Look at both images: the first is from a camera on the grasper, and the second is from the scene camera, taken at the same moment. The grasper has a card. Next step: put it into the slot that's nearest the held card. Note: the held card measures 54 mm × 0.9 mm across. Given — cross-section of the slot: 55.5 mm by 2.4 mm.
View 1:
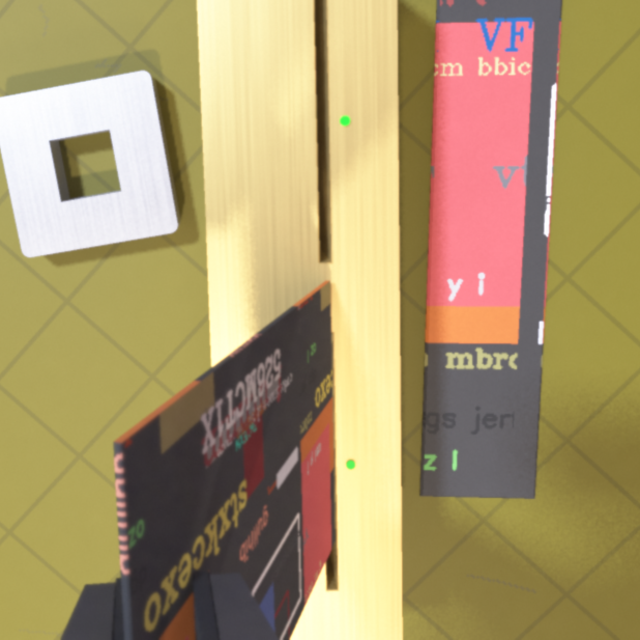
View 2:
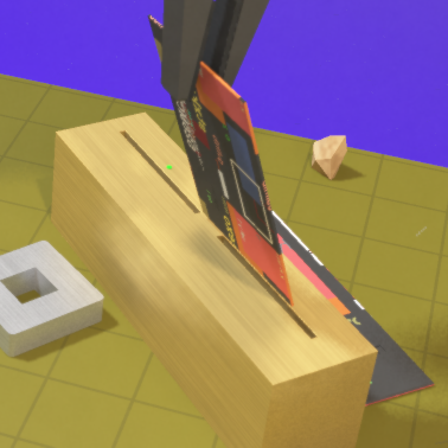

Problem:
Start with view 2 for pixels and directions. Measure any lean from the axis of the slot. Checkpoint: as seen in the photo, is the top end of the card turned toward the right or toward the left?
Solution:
left
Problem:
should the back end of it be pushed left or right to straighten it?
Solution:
right
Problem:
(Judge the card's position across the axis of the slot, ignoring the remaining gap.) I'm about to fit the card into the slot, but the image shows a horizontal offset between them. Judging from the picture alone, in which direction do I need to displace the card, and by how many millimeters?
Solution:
Right, 7 mm.
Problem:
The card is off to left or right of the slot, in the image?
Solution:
Left
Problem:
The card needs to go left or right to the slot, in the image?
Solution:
Right
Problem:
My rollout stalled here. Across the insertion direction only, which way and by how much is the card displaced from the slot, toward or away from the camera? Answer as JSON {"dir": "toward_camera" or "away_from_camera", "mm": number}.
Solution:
{"dir": "away_from_camera", "mm": 9}
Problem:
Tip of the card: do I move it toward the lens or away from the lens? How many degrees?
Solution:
Toward the lens, 13°
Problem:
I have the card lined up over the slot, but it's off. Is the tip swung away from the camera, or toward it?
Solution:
Away from the camera.
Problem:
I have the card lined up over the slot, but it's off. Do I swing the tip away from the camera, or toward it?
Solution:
Toward the camera.
